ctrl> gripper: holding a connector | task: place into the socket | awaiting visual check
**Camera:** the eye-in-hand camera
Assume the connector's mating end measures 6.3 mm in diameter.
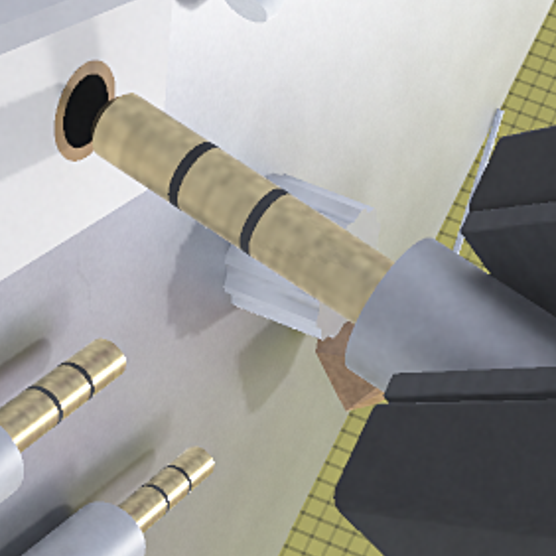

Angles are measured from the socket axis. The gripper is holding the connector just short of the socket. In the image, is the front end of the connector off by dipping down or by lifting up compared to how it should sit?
up
